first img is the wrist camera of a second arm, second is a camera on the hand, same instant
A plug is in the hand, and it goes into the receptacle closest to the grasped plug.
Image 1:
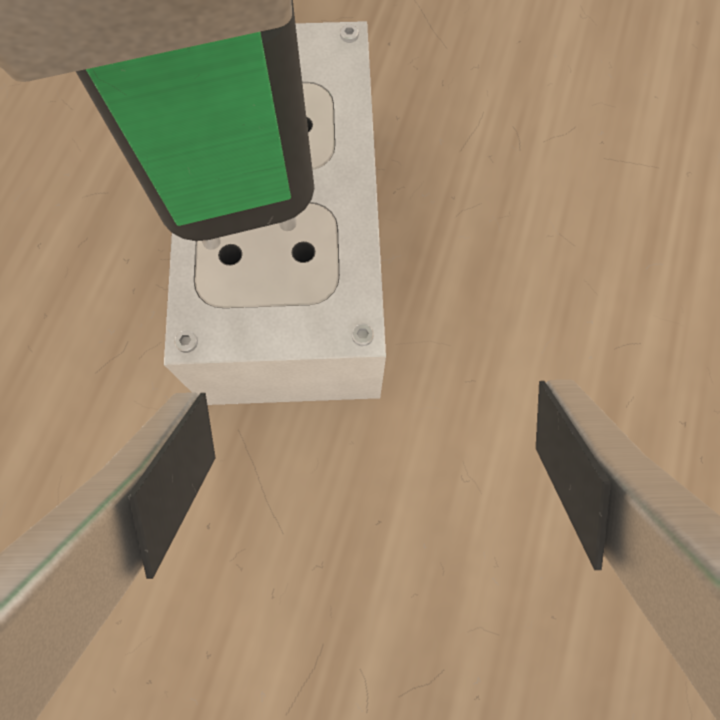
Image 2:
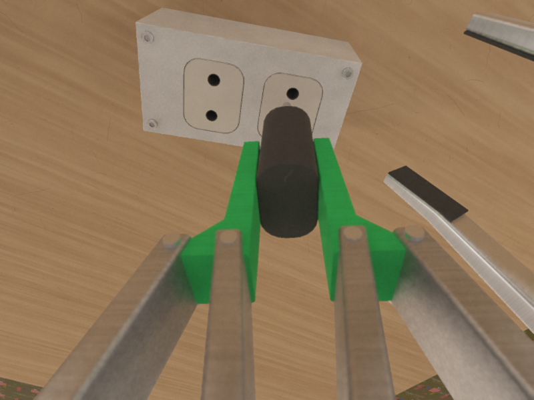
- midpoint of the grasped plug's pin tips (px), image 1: (250, 233)
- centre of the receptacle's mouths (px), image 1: (266, 253)
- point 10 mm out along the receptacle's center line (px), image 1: (261, 234)
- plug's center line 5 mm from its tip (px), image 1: (246, 222)
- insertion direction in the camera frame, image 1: [0.00, 0.31, 0.95]
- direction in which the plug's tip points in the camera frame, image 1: [0.00, 0.31, 0.95]
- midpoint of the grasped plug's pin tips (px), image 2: (287, 124)
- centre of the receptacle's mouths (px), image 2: (288, 111)
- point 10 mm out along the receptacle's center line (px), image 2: (289, 119)
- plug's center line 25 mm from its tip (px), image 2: (287, 148)
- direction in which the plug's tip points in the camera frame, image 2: [0.05, -0.61, 0.79]
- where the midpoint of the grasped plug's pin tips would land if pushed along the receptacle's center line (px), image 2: (287, 116)
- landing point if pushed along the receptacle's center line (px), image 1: (256, 252)
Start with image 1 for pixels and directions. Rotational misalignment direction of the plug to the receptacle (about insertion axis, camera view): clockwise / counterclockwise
counterclockwise
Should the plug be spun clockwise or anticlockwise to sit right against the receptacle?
clockwise
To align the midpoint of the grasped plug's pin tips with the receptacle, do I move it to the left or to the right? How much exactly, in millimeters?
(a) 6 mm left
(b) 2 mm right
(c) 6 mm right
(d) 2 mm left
b
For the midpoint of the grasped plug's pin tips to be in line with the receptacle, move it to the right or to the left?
right
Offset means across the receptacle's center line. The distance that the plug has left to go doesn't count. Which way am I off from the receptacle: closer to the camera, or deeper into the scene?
Deeper into the scene.
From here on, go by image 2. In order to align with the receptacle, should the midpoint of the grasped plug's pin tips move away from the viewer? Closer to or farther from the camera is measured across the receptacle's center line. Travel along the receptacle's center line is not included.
no
